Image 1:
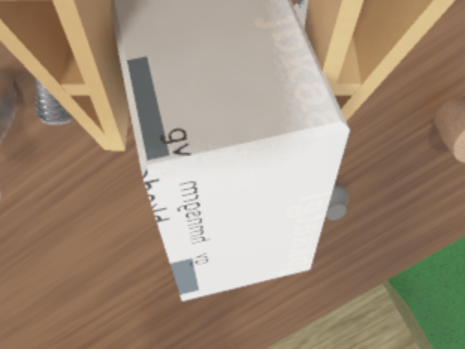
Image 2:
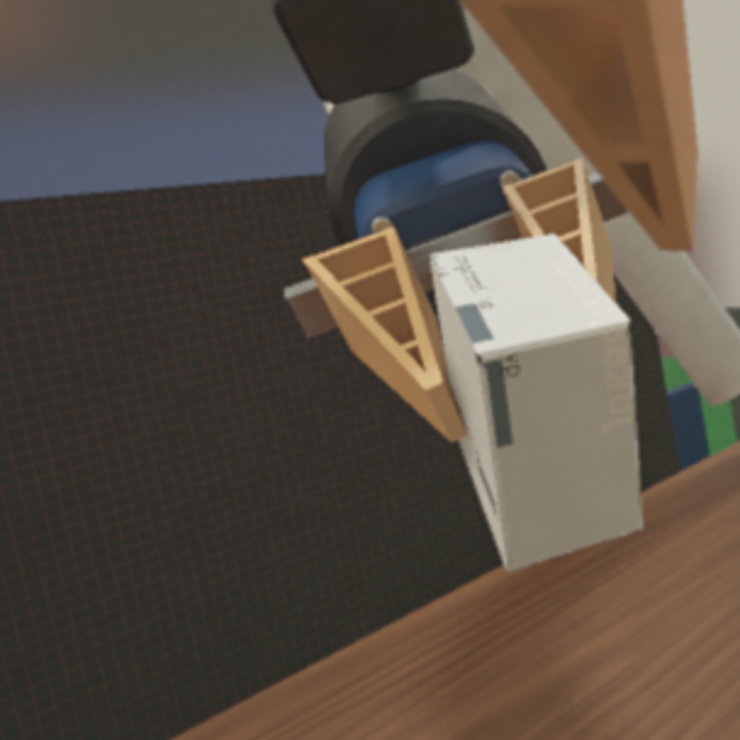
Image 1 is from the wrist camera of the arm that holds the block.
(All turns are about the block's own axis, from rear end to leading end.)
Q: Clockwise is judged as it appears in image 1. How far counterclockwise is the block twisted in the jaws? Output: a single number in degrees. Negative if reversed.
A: 14
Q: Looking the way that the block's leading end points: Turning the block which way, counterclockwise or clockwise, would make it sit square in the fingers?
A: Clockwise
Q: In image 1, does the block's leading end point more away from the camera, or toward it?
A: Away
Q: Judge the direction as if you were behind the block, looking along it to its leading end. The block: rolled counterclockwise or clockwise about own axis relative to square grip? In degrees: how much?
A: Counterclockwise, 14°
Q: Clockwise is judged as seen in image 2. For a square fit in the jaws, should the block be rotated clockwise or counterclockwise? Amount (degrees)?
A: Counterclockwise, 14°
